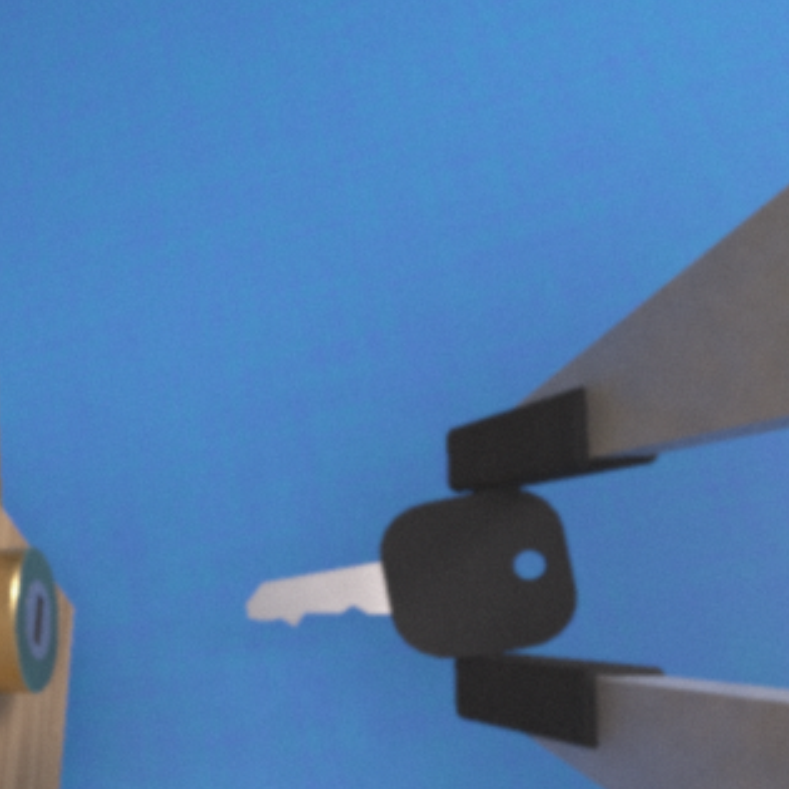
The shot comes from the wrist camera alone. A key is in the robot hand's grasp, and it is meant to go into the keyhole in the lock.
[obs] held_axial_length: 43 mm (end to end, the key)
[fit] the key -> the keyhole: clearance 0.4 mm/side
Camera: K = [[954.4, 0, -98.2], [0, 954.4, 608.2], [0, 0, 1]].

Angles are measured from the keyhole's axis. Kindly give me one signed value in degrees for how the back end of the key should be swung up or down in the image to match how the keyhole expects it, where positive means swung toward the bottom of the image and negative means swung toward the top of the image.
+8.0°
